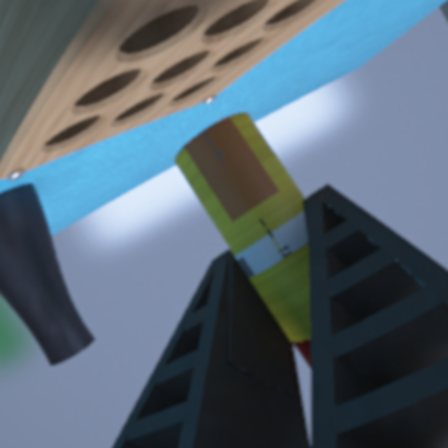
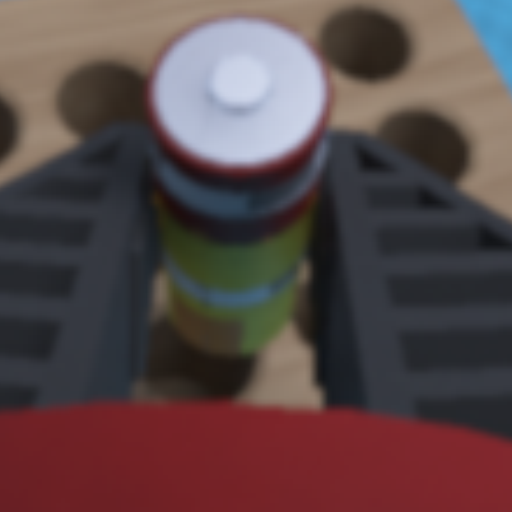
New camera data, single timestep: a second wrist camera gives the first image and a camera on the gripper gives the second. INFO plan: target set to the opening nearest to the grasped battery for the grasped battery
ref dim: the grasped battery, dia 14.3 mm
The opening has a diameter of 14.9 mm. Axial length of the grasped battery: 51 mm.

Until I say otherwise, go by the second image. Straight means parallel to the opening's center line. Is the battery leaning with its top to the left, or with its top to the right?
Top to the left
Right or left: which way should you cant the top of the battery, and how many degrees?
Right, 6 degrees
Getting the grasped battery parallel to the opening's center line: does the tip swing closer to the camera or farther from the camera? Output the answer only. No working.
closer
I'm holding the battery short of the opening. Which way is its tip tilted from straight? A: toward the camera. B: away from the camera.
B
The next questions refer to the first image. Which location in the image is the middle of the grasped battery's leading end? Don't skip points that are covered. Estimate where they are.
(210, 136)
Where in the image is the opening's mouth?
(162, 35)
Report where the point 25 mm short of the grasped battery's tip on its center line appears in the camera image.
(296, 267)
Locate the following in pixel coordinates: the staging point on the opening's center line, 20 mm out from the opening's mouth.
(220, 139)
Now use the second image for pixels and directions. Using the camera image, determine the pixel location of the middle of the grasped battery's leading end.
(231, 297)
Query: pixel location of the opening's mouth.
(199, 353)
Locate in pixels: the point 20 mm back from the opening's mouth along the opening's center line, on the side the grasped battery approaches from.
(221, 292)
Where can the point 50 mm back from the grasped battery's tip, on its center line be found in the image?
(239, 88)
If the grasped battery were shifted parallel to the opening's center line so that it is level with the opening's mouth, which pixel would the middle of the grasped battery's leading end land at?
(209, 353)
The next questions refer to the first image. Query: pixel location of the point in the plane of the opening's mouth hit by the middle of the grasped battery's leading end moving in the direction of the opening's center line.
(157, 39)
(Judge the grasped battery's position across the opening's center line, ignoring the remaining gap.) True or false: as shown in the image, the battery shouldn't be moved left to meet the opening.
True
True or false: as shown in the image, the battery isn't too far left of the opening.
False
